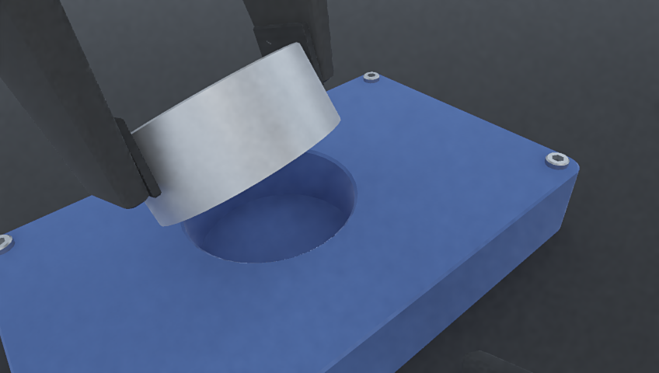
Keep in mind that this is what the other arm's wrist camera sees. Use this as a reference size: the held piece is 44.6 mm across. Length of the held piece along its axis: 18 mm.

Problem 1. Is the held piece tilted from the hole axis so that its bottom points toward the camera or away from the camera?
toward
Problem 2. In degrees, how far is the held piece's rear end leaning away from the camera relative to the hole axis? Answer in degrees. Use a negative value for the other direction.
27
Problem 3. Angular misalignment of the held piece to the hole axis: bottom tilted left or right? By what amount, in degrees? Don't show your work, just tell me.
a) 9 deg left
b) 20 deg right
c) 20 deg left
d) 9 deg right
b
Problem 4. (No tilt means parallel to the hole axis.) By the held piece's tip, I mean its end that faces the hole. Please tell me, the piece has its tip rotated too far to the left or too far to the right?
Too far to the right.
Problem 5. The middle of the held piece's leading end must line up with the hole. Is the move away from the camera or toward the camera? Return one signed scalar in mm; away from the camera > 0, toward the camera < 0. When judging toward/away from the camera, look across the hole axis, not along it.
11.6
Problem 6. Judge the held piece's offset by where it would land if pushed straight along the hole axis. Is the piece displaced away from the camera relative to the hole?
No
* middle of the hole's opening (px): (269, 196)
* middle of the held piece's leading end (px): (251, 168)
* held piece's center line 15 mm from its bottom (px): (214, 107)
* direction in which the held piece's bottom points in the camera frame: [0.48, 0.84, 0.24]
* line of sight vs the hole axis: 51 deg
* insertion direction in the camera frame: [0.07, 0.78, 0.63]
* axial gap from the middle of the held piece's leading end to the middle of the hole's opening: 18.2 mm
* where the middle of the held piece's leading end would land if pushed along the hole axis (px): (264, 228)
